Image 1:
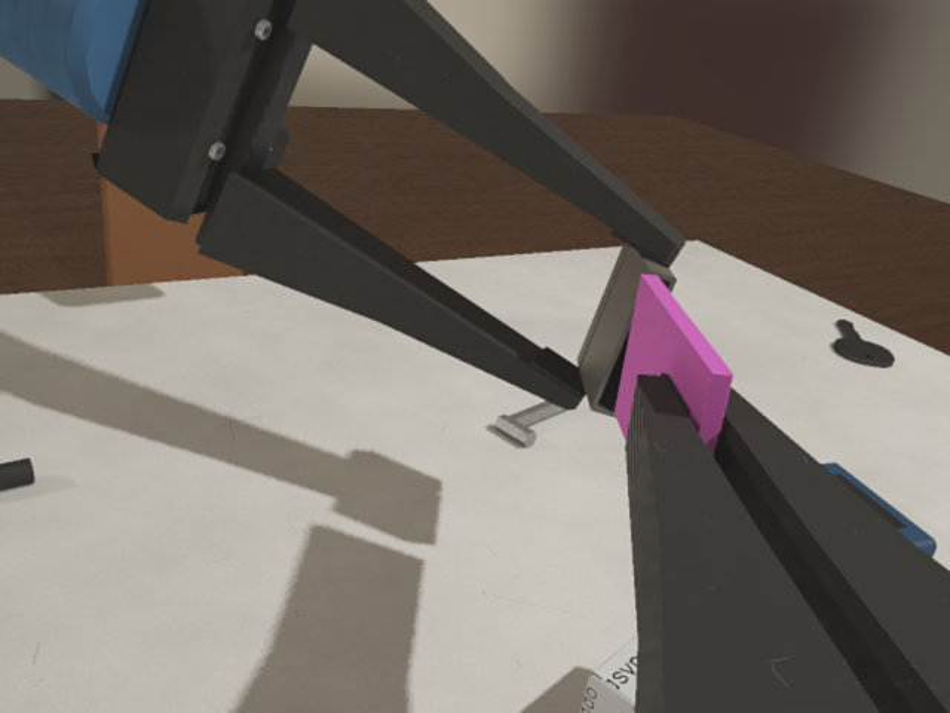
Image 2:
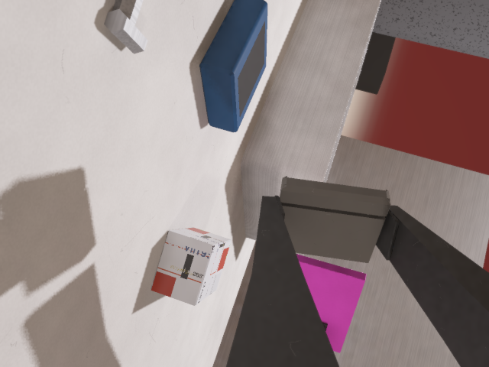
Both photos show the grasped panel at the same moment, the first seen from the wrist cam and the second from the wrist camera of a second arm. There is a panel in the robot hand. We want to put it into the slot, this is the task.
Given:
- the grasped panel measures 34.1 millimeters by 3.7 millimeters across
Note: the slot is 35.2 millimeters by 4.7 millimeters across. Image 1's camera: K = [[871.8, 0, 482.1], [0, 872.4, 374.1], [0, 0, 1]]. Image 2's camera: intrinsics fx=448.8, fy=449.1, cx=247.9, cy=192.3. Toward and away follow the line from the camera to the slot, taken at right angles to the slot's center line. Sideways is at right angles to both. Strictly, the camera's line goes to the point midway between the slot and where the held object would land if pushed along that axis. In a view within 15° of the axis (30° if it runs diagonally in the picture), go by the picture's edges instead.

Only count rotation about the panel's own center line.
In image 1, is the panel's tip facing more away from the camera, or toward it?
Away
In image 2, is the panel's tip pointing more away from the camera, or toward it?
Toward
